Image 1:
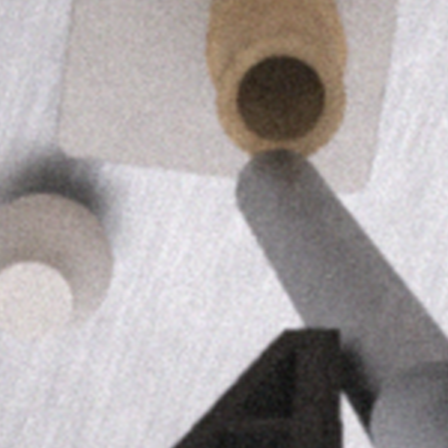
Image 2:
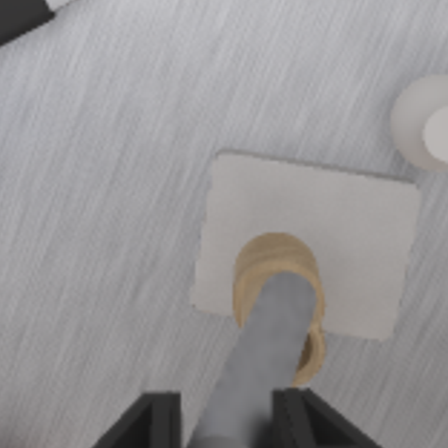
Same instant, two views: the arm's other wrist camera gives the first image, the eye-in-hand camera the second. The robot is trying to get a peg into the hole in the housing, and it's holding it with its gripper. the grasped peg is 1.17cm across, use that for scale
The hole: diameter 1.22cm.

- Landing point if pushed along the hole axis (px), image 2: (287, 295)
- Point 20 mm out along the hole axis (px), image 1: (284, 139)
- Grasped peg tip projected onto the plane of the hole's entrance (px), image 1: (277, 185)
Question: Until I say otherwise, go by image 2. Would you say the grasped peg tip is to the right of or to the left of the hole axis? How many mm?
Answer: Right, 2.1 mm
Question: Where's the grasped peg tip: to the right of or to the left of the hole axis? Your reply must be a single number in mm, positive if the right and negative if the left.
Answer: +2.1
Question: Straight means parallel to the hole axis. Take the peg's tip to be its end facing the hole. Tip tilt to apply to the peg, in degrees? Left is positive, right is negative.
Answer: +9°
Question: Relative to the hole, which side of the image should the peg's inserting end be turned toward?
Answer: Left
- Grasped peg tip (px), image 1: (277, 190)
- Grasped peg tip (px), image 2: (288, 299)
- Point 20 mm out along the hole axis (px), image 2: (287, 385)
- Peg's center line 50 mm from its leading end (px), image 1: (360, 313)
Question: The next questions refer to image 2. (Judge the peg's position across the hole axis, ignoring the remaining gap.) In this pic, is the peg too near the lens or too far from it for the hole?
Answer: Too near
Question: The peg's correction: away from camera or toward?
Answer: Away from the camera.
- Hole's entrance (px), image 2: (283, 349)
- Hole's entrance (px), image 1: (281, 101)
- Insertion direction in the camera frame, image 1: [-0.08, -0.21, 0.97]
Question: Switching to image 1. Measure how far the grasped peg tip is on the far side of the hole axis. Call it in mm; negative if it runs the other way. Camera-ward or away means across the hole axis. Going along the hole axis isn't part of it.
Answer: +11.7
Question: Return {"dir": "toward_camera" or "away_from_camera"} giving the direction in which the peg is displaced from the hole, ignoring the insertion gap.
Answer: {"dir": "away_from_camera"}
